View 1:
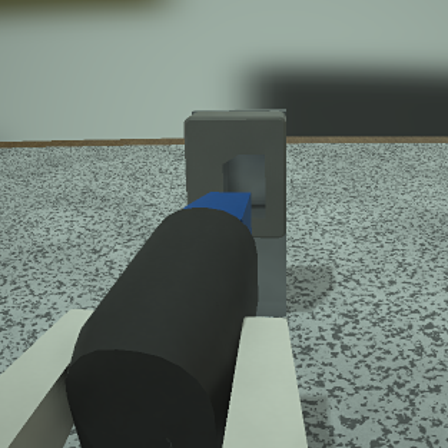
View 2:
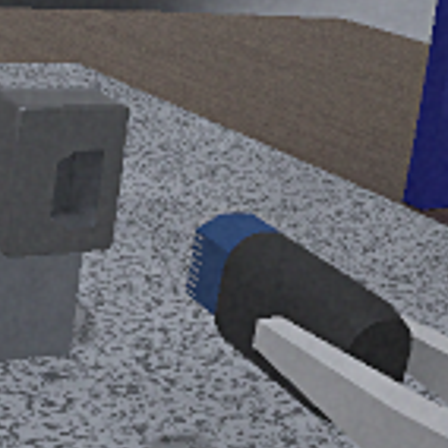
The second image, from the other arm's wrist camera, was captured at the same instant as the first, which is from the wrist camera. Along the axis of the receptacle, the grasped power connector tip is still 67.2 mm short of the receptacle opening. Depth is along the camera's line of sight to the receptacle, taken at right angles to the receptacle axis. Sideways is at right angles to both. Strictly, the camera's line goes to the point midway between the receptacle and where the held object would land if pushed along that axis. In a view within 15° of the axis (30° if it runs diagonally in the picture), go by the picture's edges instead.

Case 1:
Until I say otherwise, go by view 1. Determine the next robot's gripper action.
Swing the grasped power connector's back end 2° right, pivoting on its tip. Move the grasped power connector 5.6 mm down in the image. Then push it straight in.

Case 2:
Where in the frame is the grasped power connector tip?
(219, 241)

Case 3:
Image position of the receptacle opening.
(244, 186)

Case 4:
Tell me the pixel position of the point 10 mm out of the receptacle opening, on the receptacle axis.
(241, 194)

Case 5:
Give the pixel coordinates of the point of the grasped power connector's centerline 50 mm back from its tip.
(158, 392)

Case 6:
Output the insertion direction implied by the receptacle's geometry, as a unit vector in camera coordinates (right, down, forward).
[0.00, -0.20, 0.98]

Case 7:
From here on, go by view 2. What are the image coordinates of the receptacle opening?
(76, 190)

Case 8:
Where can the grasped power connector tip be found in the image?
(216, 258)

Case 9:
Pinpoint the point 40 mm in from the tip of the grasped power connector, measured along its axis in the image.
(319, 335)

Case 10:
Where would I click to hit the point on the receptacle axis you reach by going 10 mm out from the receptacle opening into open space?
(94, 201)

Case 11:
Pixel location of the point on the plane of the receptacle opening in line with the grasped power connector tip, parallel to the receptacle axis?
(78, 170)

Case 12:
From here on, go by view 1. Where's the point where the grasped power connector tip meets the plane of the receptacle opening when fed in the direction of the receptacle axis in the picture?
(243, 170)

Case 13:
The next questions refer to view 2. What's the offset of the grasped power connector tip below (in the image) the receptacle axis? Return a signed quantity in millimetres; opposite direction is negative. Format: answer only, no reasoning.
-4.7

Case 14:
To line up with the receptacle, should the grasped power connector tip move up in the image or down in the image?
Down
